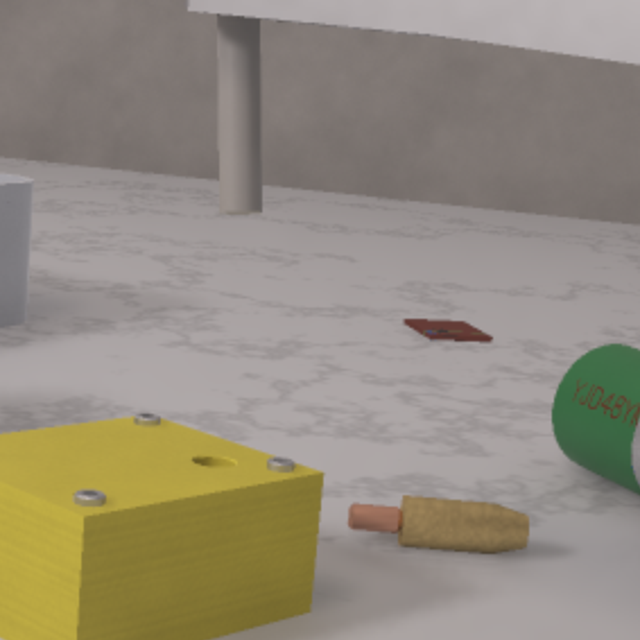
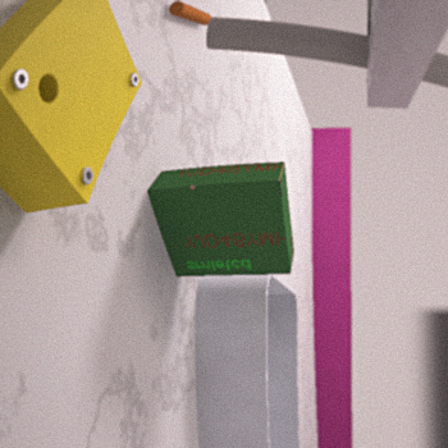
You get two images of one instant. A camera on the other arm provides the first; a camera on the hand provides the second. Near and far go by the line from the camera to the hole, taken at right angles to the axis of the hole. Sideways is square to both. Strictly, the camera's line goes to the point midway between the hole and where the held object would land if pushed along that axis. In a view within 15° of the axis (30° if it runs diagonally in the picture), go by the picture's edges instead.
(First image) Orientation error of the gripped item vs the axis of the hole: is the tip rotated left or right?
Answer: right
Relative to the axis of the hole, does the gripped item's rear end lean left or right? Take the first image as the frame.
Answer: left
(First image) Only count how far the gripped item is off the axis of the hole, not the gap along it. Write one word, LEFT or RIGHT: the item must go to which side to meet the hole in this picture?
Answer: LEFT
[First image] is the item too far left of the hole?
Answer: no
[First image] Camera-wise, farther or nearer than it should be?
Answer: Nearer
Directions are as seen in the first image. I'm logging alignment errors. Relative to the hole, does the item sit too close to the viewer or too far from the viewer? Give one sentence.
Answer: It sits too close to the viewer.
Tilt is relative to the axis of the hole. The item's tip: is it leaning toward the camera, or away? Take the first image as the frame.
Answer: toward
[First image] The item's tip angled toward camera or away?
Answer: toward
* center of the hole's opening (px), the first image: (214, 461)
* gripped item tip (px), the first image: (240, 212)
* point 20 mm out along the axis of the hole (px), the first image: (223, 350)
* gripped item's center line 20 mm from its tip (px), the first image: (239, 92)
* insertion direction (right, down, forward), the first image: [-0.09, 0.97, 0.23]
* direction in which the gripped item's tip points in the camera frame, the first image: [0.01, 1.00, 0.06]
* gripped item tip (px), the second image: (211, 33)
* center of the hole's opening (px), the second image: (48, 88)
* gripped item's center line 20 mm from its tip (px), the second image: (306, 41)
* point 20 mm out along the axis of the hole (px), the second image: (113, 69)
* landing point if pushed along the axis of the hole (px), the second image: (46, 74)
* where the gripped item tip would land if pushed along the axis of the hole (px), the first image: (220, 467)
